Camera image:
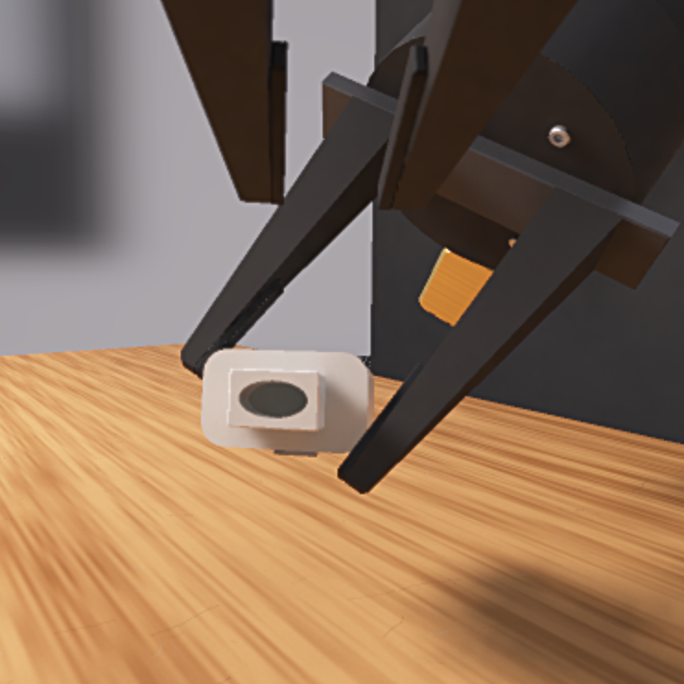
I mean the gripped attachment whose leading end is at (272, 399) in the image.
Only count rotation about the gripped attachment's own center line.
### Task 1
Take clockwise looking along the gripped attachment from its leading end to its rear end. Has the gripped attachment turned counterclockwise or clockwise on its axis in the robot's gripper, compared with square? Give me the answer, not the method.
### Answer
Counterclockwise

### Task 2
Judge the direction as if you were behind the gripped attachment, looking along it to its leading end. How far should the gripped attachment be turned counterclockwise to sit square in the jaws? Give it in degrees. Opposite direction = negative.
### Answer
31
